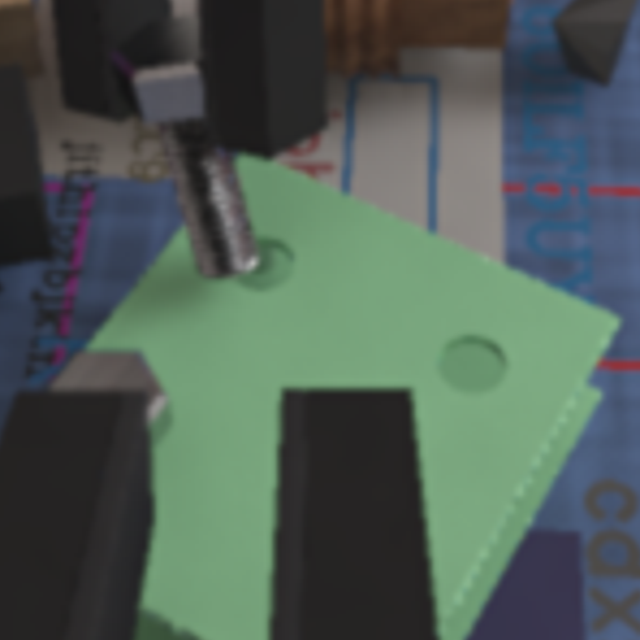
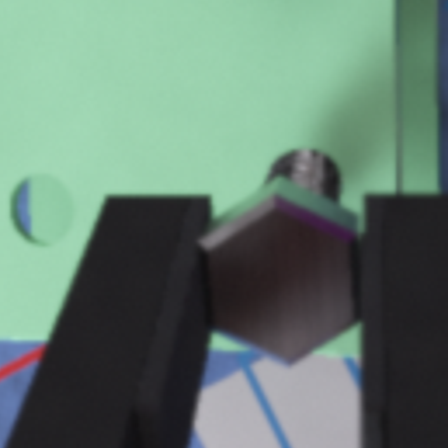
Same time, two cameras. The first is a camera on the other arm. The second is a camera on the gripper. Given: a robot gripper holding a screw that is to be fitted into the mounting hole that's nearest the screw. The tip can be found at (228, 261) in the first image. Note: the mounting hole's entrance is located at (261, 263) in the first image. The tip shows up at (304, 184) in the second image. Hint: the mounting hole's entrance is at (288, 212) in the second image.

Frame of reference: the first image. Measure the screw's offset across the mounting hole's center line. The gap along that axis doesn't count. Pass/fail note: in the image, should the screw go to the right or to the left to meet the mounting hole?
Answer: To the right
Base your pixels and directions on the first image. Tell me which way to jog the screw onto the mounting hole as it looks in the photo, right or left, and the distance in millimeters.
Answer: Right, 5.2 millimeters
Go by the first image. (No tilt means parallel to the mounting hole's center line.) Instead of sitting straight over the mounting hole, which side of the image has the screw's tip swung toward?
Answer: Right
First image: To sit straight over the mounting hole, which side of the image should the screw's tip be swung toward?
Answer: Left
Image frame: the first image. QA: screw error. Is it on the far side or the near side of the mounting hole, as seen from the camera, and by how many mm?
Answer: Near side, 1.2 mm
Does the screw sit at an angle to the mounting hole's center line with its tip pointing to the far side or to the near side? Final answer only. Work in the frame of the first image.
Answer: Near side
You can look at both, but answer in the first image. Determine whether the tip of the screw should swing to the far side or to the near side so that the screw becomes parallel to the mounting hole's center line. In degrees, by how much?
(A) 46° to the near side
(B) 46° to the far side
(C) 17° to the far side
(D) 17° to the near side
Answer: C
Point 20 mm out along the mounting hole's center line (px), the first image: (255, 182)
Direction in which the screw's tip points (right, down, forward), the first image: [0.18, 0.77, 0.62]
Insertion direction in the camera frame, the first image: [0.04, 0.57, 0.82]
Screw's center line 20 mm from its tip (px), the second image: (293, 229)
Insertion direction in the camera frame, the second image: [0.30, -0.04, 0.95]
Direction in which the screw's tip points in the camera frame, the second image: [0.02, -0.20, 0.98]
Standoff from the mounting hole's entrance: 3.1 mm
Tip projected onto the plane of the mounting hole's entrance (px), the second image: (312, 181)
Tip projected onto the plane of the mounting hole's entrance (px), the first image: (229, 273)
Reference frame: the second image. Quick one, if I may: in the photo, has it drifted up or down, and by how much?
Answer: Up, 2.9 mm
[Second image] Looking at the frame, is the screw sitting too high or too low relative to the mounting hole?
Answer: Too high
